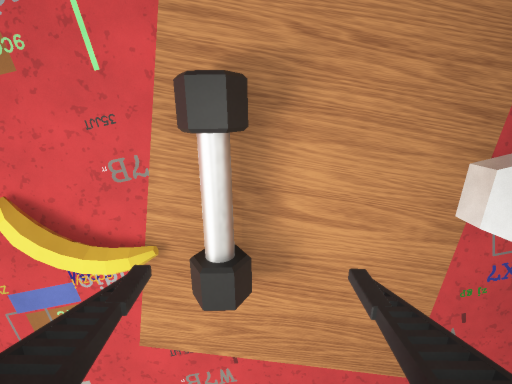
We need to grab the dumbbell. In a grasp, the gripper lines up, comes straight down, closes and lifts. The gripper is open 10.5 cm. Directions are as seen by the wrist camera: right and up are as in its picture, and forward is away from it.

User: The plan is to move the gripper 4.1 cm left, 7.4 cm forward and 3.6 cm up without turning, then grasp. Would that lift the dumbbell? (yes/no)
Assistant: yes

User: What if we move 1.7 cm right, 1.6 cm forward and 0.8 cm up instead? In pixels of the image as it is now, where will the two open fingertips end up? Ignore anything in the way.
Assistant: (190, 249) and (367, 252)

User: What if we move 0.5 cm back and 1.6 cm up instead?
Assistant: (148, 242) and (351, 246)

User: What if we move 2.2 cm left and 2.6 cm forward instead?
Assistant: (131, 258) and (299, 261)

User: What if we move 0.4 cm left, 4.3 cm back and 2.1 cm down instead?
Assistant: (97, 358) and (374, 362)

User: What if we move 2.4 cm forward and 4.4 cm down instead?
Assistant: (166, 331) and (335, 333)

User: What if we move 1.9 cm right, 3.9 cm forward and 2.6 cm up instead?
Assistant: (201, 215) and (356, 218)

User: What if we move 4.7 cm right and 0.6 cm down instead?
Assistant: (240, 281) and (435, 284)
